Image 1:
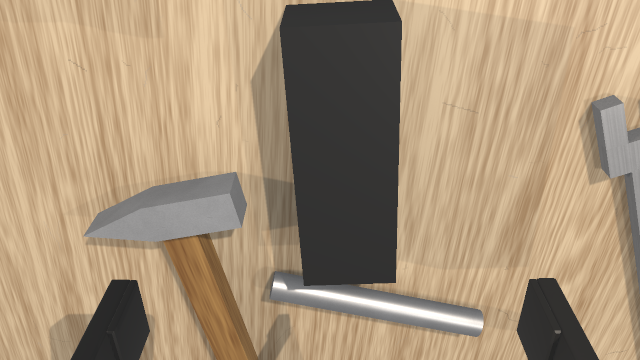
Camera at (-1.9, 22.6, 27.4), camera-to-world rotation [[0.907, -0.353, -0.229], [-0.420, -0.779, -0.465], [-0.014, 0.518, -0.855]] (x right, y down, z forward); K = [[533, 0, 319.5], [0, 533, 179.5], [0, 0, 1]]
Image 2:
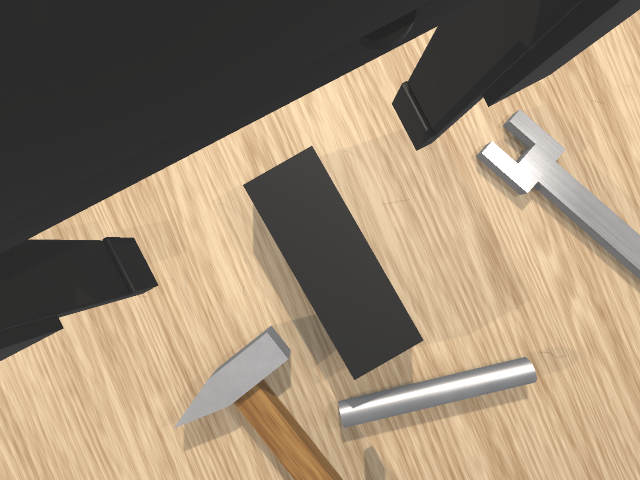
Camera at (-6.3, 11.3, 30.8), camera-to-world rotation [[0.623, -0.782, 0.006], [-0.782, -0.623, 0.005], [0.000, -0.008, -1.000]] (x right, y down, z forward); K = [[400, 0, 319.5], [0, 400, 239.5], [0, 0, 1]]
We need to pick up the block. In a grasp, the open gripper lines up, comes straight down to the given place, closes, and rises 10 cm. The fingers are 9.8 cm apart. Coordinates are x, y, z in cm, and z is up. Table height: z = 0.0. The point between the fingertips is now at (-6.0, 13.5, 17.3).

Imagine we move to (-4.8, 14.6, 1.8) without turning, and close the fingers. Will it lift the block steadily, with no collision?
Yes.

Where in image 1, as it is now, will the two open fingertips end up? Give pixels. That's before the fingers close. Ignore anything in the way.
(244, 60) and (442, 57)

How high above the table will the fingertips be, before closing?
1.8 cm
